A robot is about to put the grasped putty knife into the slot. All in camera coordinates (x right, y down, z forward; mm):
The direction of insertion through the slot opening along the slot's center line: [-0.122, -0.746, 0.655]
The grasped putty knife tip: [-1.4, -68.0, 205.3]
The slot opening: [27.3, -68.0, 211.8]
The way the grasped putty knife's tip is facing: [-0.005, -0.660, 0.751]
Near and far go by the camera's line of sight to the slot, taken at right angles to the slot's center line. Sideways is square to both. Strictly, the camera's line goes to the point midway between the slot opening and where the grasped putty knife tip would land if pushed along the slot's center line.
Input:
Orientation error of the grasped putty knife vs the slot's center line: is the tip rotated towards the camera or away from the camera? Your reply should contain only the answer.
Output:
away

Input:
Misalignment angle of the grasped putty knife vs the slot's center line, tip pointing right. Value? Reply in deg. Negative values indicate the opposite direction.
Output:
4

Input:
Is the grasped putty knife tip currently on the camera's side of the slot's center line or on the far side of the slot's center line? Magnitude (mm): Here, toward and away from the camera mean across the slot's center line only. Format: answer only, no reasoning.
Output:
camera's side, 13 mm

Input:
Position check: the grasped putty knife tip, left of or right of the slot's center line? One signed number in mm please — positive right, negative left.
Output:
-26
